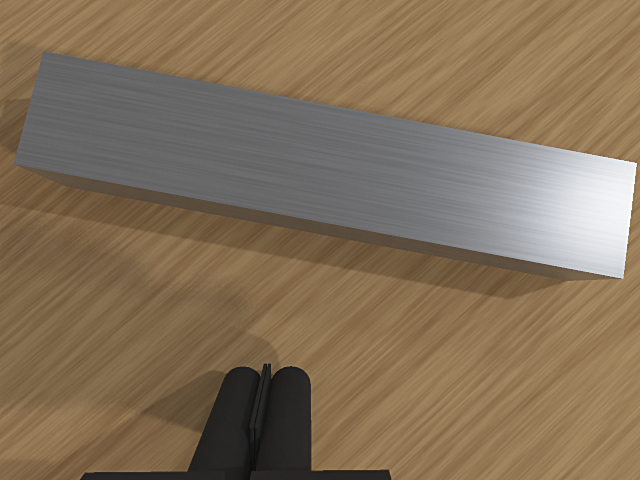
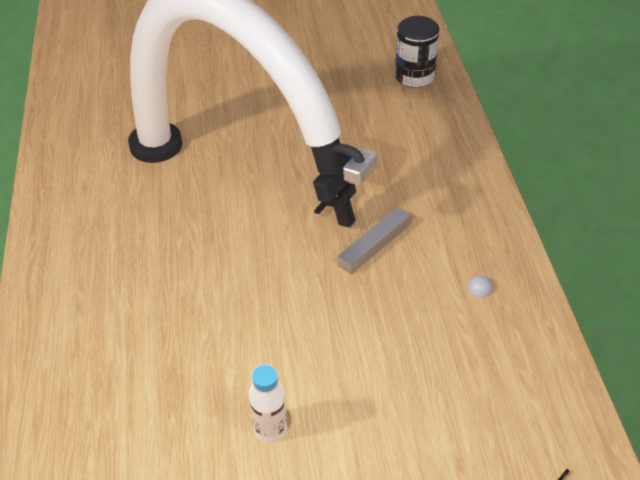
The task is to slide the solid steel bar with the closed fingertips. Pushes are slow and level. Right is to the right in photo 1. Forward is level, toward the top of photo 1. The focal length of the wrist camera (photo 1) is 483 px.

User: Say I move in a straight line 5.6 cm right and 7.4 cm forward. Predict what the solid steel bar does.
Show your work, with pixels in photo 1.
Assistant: The push goes from (267, 408) to (481, 120).
In photo 1, it goes mostly up.
The center of mass is at (327, 175). Projected to the push's height, it's at (327, 181).
The push's line passes right of the center of mass.
Pushing up, right of the center of mass, turns it counterclockwise.
Answer: It slides, and turns counterclockwise by about 35° (seen from above).
